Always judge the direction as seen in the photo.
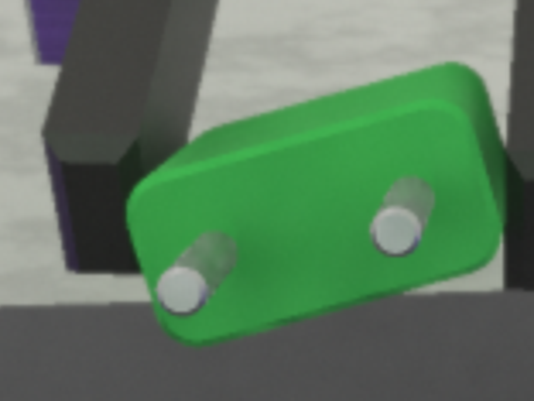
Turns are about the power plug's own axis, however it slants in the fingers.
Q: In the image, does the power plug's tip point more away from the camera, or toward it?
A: toward
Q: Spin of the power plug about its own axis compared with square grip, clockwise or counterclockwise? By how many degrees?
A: counterclockwise, 17.9 degrees
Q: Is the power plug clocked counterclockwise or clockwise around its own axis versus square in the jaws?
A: counterclockwise
